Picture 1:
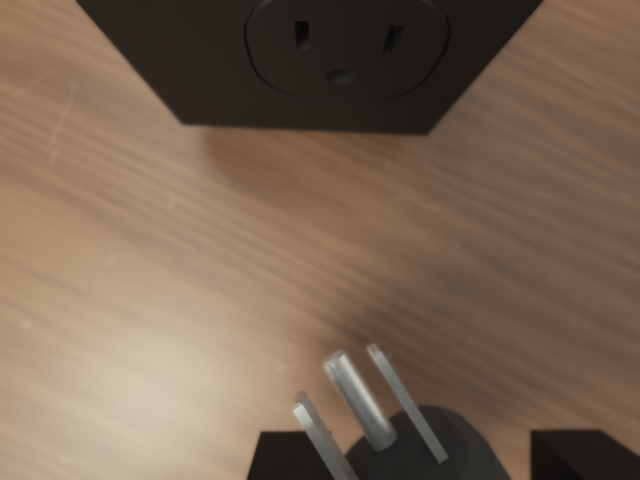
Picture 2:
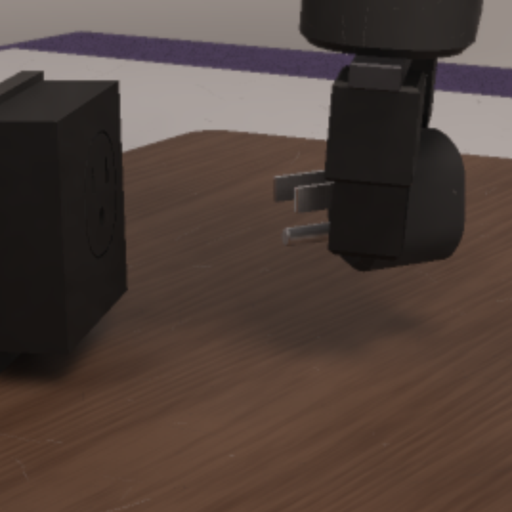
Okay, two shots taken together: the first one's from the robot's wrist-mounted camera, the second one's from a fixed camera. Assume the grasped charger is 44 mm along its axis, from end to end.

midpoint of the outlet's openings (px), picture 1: [344, 58]
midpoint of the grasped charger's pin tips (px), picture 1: [333, 364]
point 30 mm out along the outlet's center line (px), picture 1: [338, 252]
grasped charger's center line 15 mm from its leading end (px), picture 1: [386, 449]
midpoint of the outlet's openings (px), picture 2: [100, 194]
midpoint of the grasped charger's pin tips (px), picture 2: [284, 215]
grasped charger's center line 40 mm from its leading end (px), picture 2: [428, 194]
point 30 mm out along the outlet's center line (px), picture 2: [216, 196]
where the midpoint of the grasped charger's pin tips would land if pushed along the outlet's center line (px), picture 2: [101, 211]
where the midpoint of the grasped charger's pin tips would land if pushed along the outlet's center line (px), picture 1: [342, 72]
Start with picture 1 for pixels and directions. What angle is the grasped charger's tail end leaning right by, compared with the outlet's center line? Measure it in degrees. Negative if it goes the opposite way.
34
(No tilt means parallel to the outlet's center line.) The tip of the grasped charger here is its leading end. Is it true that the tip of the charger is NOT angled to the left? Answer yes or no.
no
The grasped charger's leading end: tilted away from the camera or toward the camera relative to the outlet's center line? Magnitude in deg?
toward, 2 degrees
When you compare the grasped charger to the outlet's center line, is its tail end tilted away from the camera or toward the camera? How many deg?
away, 2 degrees
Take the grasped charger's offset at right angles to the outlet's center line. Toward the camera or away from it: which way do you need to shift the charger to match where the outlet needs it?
Toward
